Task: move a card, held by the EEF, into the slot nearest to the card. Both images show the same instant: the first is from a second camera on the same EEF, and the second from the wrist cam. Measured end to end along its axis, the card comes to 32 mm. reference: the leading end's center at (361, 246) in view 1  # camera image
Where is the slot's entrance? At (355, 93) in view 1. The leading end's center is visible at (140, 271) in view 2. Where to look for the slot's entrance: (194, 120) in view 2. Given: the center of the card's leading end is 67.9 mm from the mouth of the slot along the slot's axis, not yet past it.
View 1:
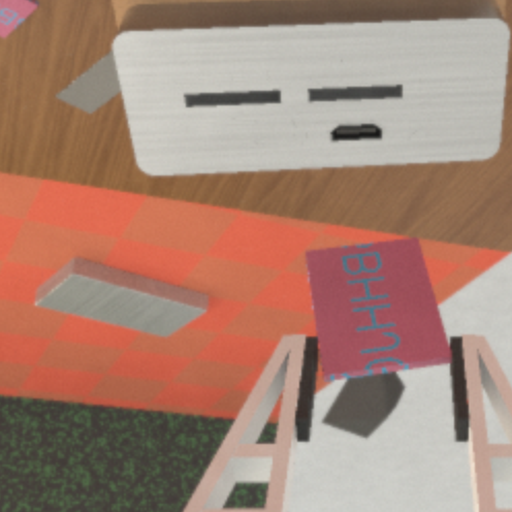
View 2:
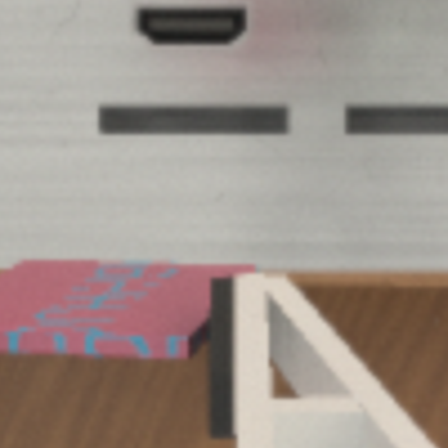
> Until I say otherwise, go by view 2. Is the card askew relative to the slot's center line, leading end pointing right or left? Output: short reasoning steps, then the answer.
Leading end at (140, 271)
30 mm back along its center line: (57, 337)
If it were straight, that would be at (91, 367)
The difference has a component of 33.9 px left
At about 11.59 px/mm, that's 33.9 / 11.59 = 2.9 mm
Its tail end leans asin(2.9 / 30) = 6° that way, so its leading end points right
Final answer: Right
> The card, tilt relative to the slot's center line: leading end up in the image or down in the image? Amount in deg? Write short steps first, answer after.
Leading end at (140, 271)
30 mm back along its center line: (57, 337)
If it were straight, that would be at (91, 367)
The difference has a component of 28.9 px up in the image
At about 11.12 px/mm, that's 28.9 / 11.12 = 2.6 mm
Its tail end leans asin(2.6 / 30) = 5° that way, so its leading end points down in the image
Final answer: 5° down
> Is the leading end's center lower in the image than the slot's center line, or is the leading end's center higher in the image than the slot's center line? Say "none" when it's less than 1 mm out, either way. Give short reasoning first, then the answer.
Leading end at (140, 271), slot at (194, 120)
Gap along the axis ≈ 67.9 mm
Pushed straight in, it lands at (209, 135)
Its miss has a component of 15.6 px down in the image
Scale that way ≈ 7.22 px/mm
Offset = 15.6 / 7.22 = 2.2 mm
Final answer: Lower
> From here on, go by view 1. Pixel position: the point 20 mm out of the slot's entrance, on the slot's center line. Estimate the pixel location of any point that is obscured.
(359, 132)
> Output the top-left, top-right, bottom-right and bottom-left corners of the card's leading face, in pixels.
(305, 250), (417, 236), (417, 243), (305, 257)
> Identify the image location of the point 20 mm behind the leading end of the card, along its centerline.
(377, 319)
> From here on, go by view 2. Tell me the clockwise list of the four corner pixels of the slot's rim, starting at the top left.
(98, 104), (289, 105), (289, 135), (99, 134)
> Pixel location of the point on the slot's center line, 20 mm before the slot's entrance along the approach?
(176, 150)
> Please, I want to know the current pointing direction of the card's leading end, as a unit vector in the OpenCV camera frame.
[0.17, -0.18, 0.97]
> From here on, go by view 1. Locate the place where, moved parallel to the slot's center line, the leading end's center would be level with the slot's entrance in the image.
(347, 86)
